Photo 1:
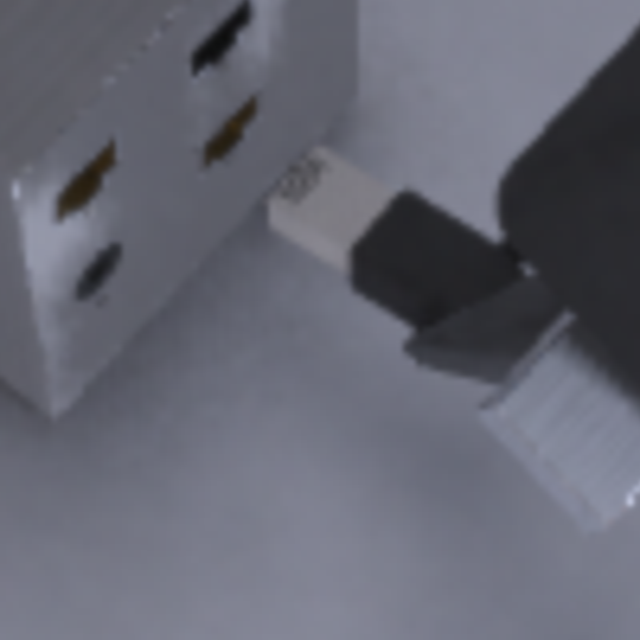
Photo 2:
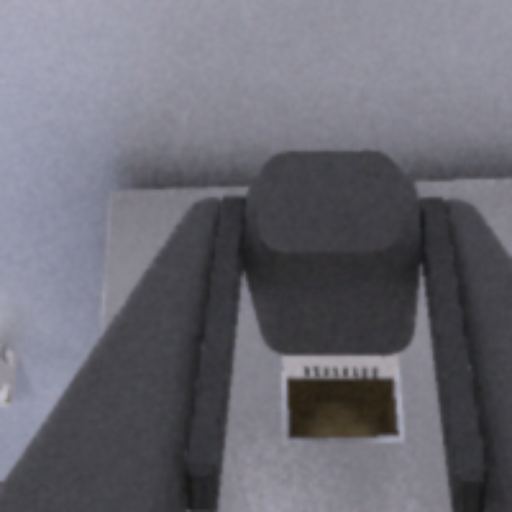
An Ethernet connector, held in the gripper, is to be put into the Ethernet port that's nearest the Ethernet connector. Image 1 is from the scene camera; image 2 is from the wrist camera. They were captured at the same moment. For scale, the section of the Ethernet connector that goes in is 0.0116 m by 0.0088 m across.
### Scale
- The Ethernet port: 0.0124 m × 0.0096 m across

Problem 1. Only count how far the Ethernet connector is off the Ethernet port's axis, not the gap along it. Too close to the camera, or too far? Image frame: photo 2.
Too far.
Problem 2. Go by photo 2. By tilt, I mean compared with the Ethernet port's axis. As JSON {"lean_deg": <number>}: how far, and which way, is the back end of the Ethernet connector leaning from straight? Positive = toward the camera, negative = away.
{"lean_deg": 4.8}
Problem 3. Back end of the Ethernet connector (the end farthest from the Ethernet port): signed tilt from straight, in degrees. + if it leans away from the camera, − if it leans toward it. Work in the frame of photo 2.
-4.8°
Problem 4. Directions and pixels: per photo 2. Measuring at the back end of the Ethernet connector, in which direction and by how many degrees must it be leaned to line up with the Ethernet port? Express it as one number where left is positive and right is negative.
-2.1°
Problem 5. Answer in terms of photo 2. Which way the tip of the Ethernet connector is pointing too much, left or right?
It points too much to the right.
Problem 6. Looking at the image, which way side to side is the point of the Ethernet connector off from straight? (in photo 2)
Right
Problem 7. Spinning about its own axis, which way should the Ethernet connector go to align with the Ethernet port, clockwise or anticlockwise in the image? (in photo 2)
It should go anticlockwise.
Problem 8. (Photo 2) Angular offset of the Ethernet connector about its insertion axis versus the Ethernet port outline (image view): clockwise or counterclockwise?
clockwise
